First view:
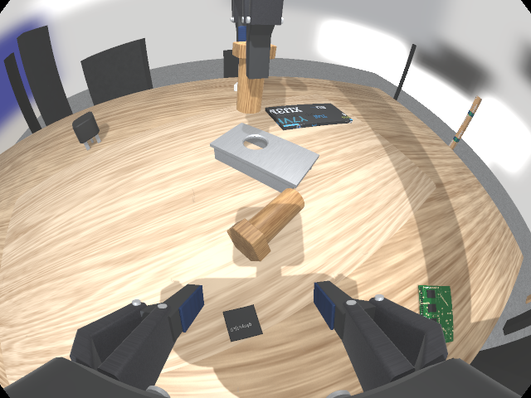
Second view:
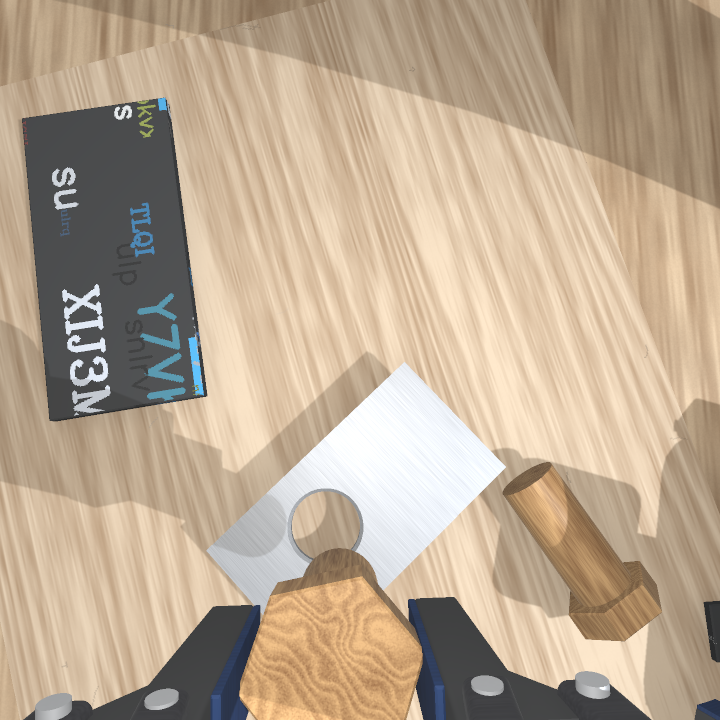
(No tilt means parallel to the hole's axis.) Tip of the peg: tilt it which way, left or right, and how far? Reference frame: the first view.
2.4° to the right
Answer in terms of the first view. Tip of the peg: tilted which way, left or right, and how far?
2.4° to the left
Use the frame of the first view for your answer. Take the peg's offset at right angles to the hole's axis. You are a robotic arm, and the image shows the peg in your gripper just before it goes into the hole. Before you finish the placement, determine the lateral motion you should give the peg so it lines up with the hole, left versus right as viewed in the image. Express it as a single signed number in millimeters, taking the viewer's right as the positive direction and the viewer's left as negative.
+8 mm
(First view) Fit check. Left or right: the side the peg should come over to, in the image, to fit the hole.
Right
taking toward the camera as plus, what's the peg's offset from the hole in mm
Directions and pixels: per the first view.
+8 mm
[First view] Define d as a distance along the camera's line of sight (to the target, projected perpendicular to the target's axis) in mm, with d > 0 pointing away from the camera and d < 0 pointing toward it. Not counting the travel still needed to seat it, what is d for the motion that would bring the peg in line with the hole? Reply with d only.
8
